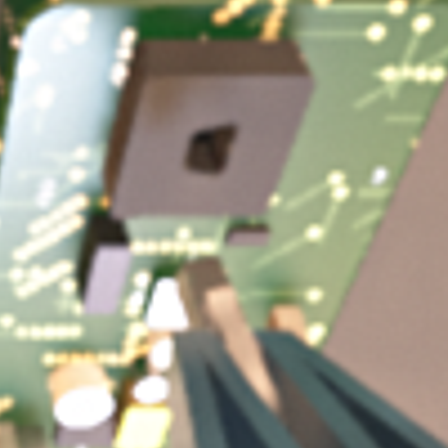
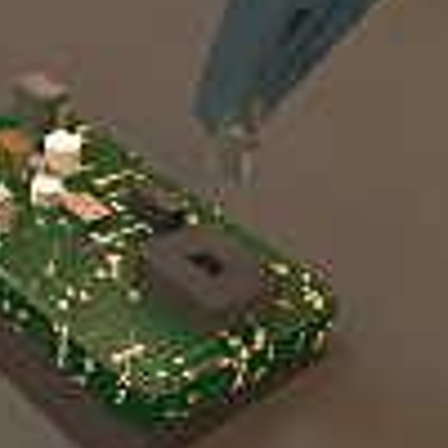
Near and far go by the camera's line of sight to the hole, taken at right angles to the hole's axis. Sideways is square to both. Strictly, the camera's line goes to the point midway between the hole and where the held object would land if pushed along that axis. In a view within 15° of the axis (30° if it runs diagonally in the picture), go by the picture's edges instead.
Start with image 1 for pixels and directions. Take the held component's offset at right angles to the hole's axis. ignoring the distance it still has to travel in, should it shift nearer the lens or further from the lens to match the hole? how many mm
nearer the lens, 1.1 mm

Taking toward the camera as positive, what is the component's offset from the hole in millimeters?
-1.1 mm

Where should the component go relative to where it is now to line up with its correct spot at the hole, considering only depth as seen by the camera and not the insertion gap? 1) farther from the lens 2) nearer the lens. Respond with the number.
2

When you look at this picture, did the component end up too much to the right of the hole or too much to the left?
left
